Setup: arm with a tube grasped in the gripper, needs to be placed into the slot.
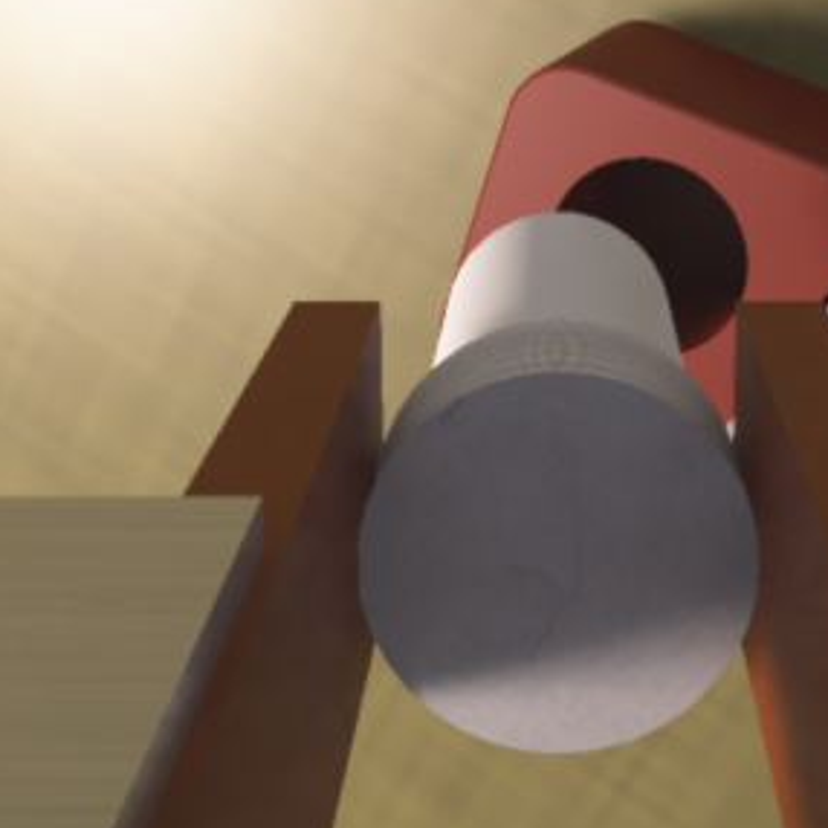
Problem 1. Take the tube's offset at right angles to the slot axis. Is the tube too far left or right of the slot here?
right

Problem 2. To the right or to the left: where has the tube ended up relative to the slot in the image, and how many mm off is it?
To the right, 1 mm

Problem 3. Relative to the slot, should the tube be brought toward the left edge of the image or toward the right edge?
It should be brought toward the left edge.

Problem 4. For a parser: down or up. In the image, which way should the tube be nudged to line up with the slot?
down

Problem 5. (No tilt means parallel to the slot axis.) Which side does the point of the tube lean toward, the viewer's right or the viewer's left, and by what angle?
The viewer's left, 18°

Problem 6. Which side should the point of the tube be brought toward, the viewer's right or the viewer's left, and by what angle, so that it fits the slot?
The viewer's right, 18°

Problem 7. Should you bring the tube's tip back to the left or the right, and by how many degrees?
The right, 18°

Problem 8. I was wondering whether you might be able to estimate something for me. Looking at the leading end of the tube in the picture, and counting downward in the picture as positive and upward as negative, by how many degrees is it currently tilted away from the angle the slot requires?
+5°

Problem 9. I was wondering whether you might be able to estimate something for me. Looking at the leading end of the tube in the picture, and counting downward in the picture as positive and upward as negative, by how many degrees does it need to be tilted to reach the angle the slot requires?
-5°

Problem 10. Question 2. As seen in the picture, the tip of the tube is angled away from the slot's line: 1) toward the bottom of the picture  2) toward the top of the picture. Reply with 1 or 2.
1
